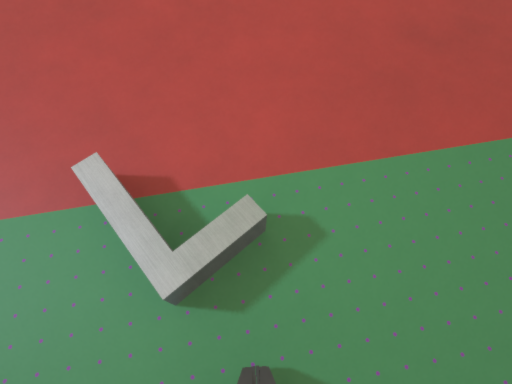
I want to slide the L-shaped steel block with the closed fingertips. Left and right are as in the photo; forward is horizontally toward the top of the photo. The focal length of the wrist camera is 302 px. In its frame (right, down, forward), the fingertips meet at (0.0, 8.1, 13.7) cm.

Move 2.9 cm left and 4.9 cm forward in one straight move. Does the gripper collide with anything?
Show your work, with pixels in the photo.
Path of the gripper's tip: (255, 371) to (200, 263)
Height above the table: 0.6 cm to 0.6 cm
After 4.5 cm, a finger hits the L-shaped steel block at (198, 279).
Answer: Yes
